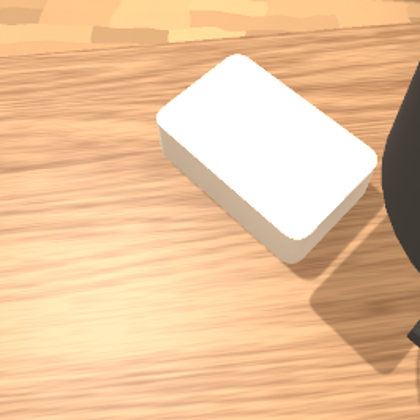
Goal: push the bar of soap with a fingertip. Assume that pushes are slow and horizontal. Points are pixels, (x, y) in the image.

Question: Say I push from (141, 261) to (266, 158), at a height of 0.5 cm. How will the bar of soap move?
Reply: It slides along with almost no turn.
